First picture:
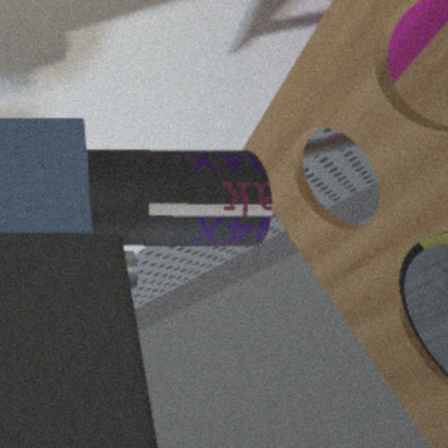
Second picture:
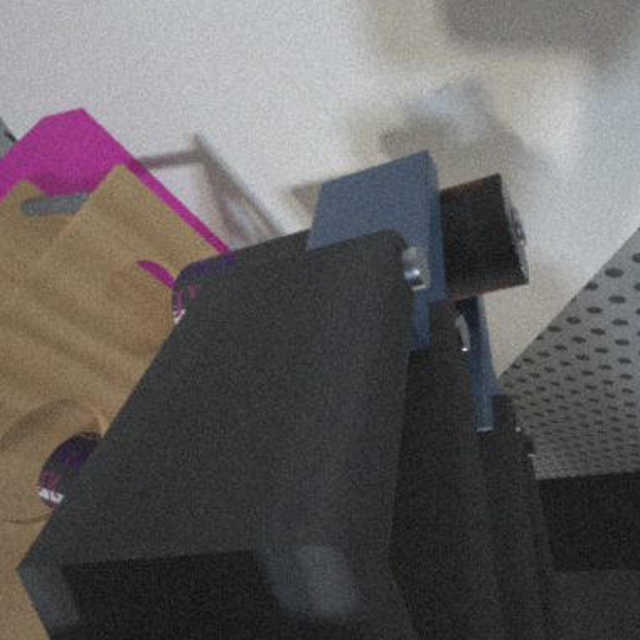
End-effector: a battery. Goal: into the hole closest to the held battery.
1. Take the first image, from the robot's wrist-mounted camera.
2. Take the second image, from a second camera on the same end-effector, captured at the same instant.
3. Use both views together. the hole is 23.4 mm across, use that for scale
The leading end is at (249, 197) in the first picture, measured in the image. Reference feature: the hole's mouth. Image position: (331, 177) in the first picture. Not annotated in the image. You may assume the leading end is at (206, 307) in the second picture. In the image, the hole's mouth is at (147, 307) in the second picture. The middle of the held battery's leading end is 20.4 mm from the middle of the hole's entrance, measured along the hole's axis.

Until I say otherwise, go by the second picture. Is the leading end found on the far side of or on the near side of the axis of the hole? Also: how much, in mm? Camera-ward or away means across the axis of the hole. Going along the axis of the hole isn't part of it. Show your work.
The second picture: leading end at (206, 307), hole at (147, 307)
The first picture: leading end at (249, 197), hole at (331, 177)
Let g be the gap along the axis, d the offset away from the second picture's camera, and s the offset downward in the second picture
s ≈ -0.8 mm
In the second picture it looks 11.7 mm out along the axis: 0.59 g + 0.81 d = 11.7
In the first picture it looks 16.1 mm out along the axis: 0.76 g - 0.42 d - 0.5 s = 16.1
Solving: g = 20.4 mm, d = -0.4 mm
Final answer: 0.4 mm to the near side
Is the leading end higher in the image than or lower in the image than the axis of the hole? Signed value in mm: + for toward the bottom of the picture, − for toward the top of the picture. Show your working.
Leading end at (206, 307), hole at (147, 307)
Gap along the axis ≈ 20.4 mm
Pushed straight in, it lands at (146, 304)
Its miss has a component of 3.2 px toward the top of the picture
Scale that way ≈ 4.19 px/mm
Offset = 3.2 / 4.19 = 0.8 mm
Final answer: -0.8
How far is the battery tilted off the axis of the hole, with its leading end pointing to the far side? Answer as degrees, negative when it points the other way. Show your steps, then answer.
If it were straight, the battery would be seen about 42° from end-on
It's seen about 50° from end-on
Its rear end leans 50 - 42 = 8° to the far side, so its leading end points to the near side
Final answer: -8
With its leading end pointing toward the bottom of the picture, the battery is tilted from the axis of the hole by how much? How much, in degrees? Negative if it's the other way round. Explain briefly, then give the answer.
Leading end at (206, 307)
50 mm back along its center line: (414, 253)
If it were straight, that would be at (406, 316)
The difference has a component of 64.9 px toward the top of the picture
At about 5.36 px/mm, that's 64.9 / 5.36 = 12.1 mm
Its rear end leans asin(12.1 / 50) = 14° that way, so its leading end points toward the bottom of the picture
Final answer: 14
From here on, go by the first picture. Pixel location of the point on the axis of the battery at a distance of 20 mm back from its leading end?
(159, 197)
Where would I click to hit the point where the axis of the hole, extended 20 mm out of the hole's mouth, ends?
(253, 197)
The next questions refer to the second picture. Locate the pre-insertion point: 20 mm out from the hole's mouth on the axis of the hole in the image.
(206, 310)
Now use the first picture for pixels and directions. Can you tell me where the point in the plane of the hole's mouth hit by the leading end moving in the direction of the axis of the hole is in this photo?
(328, 177)
